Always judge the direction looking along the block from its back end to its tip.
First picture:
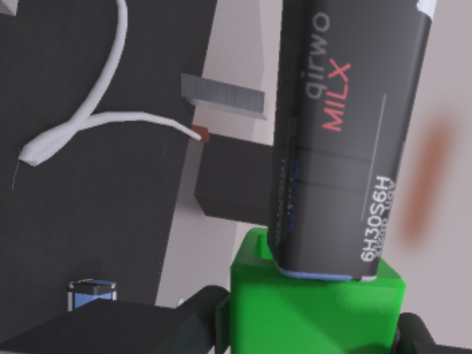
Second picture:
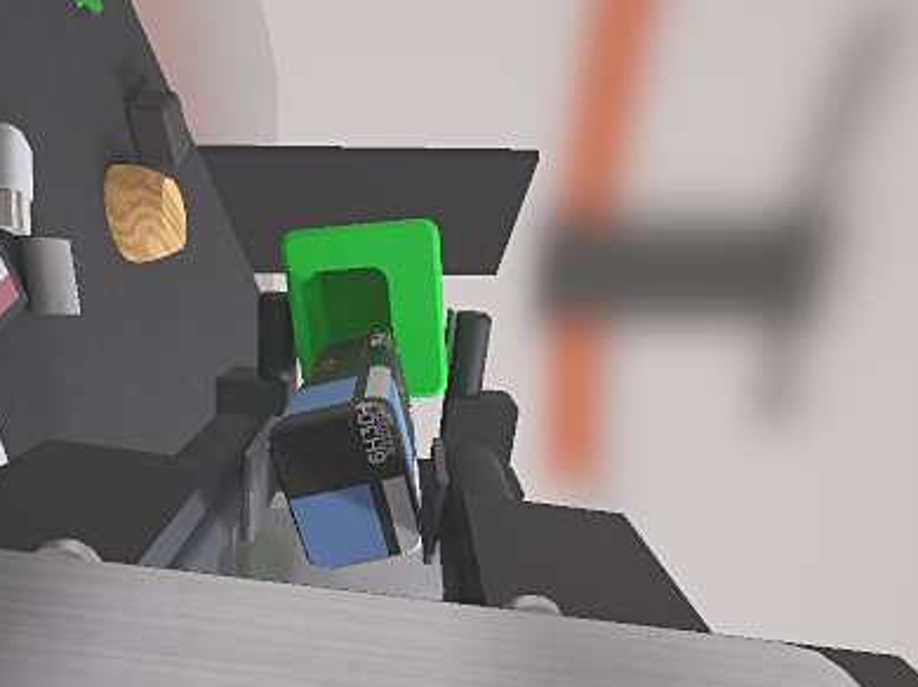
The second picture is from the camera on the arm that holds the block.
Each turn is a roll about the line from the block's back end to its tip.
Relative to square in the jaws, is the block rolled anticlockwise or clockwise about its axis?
Anticlockwise
